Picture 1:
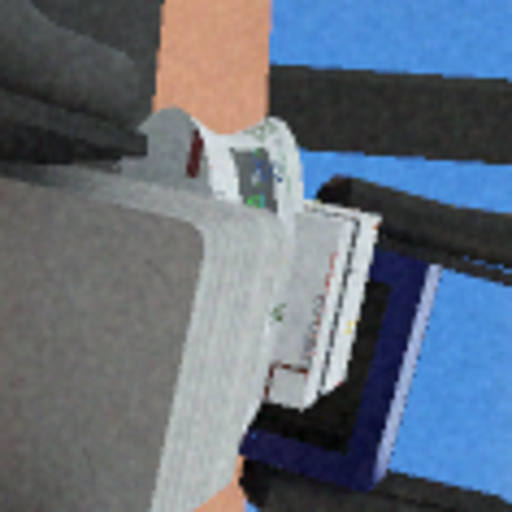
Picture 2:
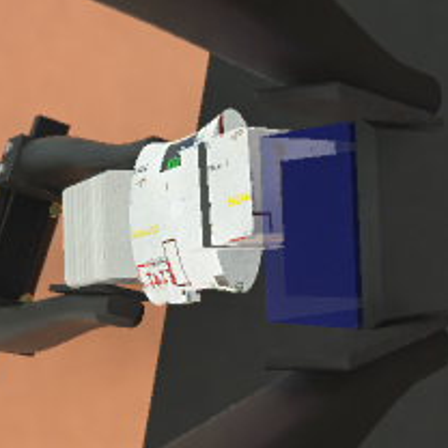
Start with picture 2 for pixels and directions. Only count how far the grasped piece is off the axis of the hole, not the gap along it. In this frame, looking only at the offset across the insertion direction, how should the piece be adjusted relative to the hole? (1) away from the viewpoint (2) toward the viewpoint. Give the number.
2
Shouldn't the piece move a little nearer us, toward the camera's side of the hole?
Yes
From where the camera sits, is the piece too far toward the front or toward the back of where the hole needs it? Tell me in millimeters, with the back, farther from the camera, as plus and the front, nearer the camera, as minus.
+1 mm
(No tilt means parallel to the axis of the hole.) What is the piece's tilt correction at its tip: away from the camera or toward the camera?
The tip needs 2° away from the camera.
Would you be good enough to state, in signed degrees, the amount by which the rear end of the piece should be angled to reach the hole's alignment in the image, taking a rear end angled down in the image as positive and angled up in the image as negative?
-6°
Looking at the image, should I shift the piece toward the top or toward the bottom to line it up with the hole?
Shift it toward the bottom of the image.
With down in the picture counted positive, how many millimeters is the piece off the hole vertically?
-9 mm
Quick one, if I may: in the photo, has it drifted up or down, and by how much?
Up, 9 mm
